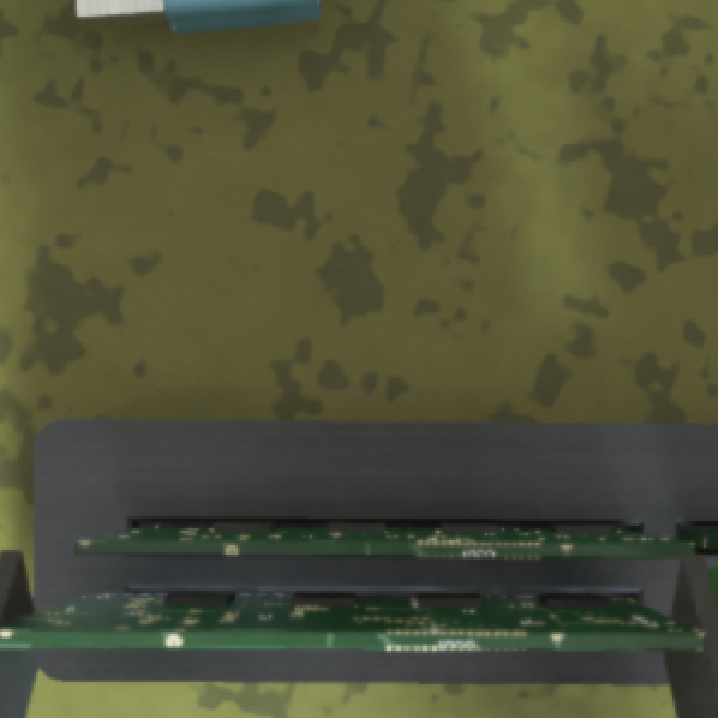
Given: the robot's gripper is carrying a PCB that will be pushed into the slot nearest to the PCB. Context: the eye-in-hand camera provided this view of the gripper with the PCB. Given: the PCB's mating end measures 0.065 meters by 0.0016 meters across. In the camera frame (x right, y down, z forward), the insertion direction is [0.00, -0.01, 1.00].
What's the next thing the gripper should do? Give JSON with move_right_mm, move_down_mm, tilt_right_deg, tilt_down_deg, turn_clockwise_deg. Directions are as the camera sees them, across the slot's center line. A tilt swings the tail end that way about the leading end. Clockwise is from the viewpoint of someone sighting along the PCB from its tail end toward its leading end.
{"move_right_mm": 3.2, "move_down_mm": 1.4, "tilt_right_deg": 0, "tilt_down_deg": 0, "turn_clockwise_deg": 0}
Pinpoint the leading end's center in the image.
[357, 600]
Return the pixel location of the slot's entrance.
[384, 603]
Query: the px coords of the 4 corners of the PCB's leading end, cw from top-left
[101, 592], [614, 595], [613, 608], [101, 605]
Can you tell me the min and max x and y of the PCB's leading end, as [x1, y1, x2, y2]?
[101, 592, 614, 608]
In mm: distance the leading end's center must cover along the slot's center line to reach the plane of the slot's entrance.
Can't tell exactly when looking along the axis: roughly 8 to 27 mm. A side view would help.
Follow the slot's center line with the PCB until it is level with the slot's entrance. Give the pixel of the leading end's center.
[359, 592]
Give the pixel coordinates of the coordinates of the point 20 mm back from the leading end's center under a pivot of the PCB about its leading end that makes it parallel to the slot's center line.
[354, 616]
